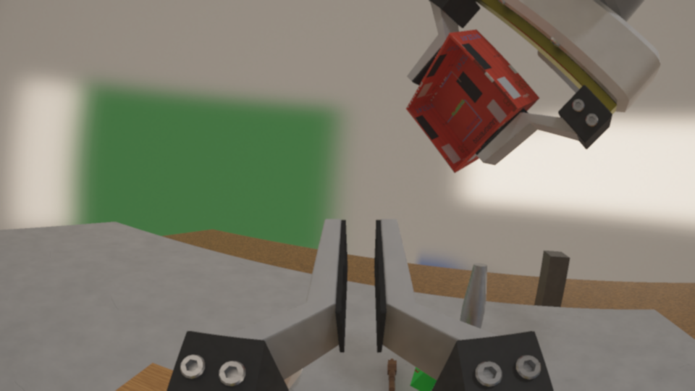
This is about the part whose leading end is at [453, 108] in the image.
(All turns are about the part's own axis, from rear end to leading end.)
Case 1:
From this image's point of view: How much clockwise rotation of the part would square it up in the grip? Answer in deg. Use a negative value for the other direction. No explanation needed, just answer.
-9
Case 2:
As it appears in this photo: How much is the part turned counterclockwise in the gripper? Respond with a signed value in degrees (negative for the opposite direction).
-9
